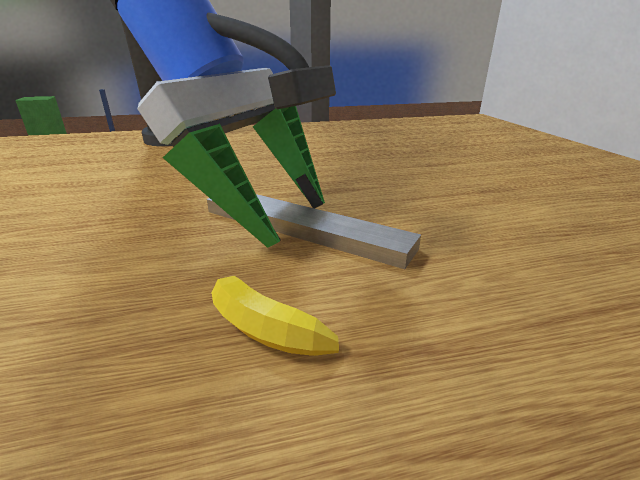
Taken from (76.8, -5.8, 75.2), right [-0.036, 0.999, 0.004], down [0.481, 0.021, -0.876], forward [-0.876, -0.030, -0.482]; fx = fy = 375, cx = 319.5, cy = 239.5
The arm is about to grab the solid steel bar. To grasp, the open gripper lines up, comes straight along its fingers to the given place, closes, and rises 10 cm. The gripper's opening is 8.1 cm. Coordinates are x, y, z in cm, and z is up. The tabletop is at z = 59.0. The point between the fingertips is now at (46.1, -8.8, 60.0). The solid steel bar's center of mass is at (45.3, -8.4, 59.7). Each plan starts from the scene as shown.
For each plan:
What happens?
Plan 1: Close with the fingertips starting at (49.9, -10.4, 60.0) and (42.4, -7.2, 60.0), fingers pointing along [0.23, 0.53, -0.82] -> It's held firmly, and lifts cleanly.
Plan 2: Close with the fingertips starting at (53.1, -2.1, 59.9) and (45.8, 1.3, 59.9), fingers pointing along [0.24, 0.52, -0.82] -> It swings in the fingers, since they grip too far from its center of mass.
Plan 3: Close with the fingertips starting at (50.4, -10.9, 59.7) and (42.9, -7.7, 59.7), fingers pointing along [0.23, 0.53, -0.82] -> It's held firmly, and lifts cleanly.
